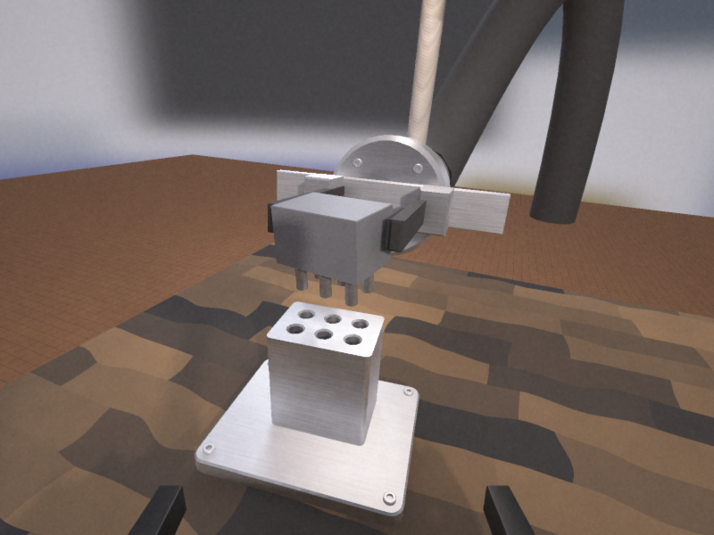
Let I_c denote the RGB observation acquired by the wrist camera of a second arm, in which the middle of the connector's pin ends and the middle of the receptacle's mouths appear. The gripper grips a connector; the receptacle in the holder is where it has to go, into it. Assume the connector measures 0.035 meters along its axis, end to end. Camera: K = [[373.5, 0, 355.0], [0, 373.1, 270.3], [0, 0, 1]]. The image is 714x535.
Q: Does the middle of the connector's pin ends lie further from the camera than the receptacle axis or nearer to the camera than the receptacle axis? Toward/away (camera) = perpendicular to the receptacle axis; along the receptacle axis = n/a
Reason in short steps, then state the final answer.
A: Bottom at [334, 289], receptacle at [328, 326]
Gap along the axis ≈ 15.4 mm
Pushed straight in, it lands at [333, 321]
Its miss has a component of 4.7 px further from the camera
Scale that way ≈ 1.3 px/mm
Offset = 4.7 / 1.3 = 3.6 mm
So: further

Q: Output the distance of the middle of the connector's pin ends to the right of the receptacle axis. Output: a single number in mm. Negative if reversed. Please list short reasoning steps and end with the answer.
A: Bottom at [334, 289], receptacle at [328, 326]
Gap along the axis ≈ 15.4 mm
Pushed straight in, it lands at [333, 321]
Its miss has a component of 5.2 px to the right
Scale that way ≈ 2.4 px/mm
Offset = 5.2 / 2.4 = 2.2 mm
So: 2.2

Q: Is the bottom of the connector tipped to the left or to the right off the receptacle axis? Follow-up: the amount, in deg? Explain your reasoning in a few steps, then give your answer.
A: Bottom at [334, 289]
30 mm back along its center line: [332, 217]
If it were straight, that would be at [336, 217]
The difference has a component of 4.4 px to the left
At about 2.69 px/mm, that's 4.4 / 2.69 = 1.6 mm
Its top leans asin(1.6 / 30) = 3° that way, so its bottom points to the right
So: right, 3 degrees

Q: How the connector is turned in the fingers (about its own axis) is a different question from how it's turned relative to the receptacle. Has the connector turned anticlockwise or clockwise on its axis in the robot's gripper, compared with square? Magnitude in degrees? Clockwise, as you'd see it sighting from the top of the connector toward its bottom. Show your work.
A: Across its bottom, its midline runs from [308, 281] to [363, 297]
Square in the fingers, that would run from [304, 284] to [366, 294]
So it's rolled about 14° clockwise
So: clockwise, 14 degrees

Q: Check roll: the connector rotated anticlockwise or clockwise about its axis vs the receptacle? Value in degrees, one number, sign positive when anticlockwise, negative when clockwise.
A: -18

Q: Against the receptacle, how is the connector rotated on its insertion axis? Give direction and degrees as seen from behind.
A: Clockwise 18°
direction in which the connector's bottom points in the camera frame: [0.00, 0.91, 0.42]
